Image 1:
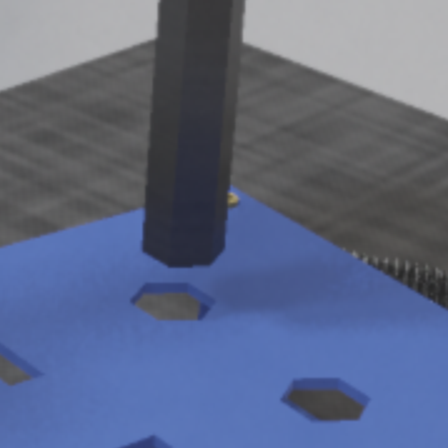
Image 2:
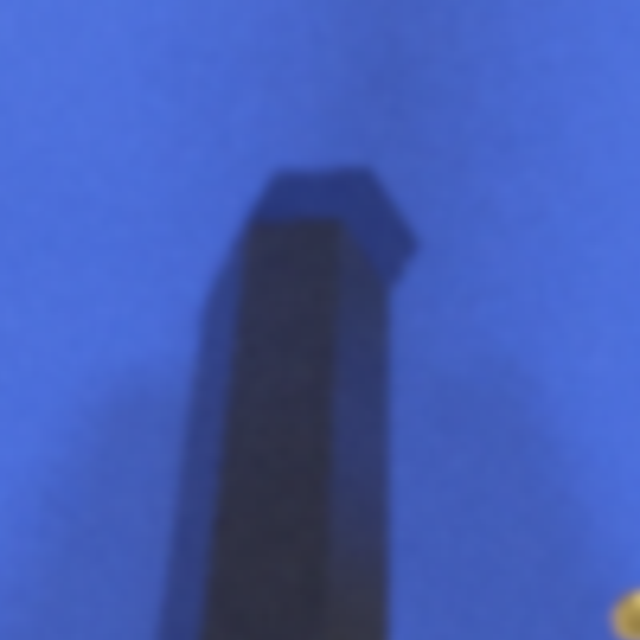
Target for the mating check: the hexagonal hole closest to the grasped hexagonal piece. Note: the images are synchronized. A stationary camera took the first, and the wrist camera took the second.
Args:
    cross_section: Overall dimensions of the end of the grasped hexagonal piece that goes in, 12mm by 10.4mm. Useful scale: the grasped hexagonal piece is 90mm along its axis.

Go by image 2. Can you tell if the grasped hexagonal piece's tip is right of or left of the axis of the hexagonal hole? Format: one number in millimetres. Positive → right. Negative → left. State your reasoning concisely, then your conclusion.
Tip at (297, 292), hexagonal hole at (325, 245)
Gap along the axis ≈ 8.7 mm
Pushed straight in, it lands at (305, 241)
Its miss has a component of 20.1 px left
Scale that way ≈ 14.9 px/mm
Offset = 20.1 / 14.9 = 1.3 mm
Final answer: -1.3
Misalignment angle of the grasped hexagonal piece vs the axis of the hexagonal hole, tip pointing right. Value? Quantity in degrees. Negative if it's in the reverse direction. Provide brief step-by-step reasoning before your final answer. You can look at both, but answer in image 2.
Tip at (297, 292)
30 mm back along its center line: (283, 502)
If it were straight, that would be at (264, 503)
The difference has a component of 18.6 px right
At about 17.96 px/mm, that's 18.6 / 17.96 = 1.0 mm
Its tail end leans asin(1.0 / 30) = 2° that way, so its tip points left
Final answer: -2
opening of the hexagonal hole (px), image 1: (173, 301)
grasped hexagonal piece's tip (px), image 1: (183, 252)
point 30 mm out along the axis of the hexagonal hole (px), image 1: (192, 111)
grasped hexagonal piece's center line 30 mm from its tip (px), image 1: (198, 54)
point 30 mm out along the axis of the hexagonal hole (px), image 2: (297, 440)
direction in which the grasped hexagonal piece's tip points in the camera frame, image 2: [-0.04, -0.39, 0.92]
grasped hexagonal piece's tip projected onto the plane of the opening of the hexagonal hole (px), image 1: (177, 305)
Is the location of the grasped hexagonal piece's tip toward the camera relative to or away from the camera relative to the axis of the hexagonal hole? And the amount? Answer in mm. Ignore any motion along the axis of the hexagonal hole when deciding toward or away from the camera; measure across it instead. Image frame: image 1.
toward, 1.2 mm
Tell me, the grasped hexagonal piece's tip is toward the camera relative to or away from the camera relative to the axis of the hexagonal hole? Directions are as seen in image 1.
toward
